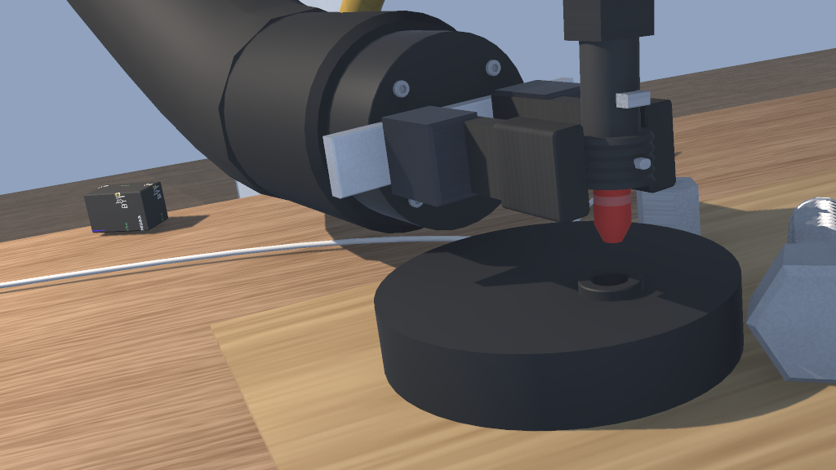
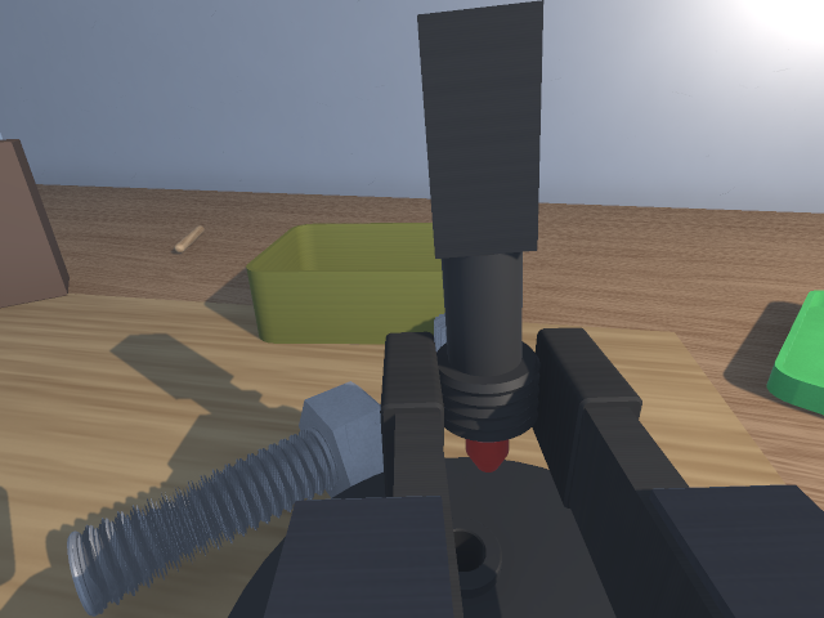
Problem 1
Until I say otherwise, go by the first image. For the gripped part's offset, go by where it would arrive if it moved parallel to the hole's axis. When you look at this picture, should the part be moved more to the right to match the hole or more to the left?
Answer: left

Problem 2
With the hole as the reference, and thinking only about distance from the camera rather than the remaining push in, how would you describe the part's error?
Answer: Closer to the camera than the target

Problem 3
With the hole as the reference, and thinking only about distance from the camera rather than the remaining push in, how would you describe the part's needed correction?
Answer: Further from the camera

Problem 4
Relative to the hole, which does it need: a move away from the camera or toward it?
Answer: away

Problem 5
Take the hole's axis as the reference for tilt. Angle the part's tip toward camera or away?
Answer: away

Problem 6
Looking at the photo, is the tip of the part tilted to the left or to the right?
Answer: To the left.

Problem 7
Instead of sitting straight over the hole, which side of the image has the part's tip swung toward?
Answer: Left
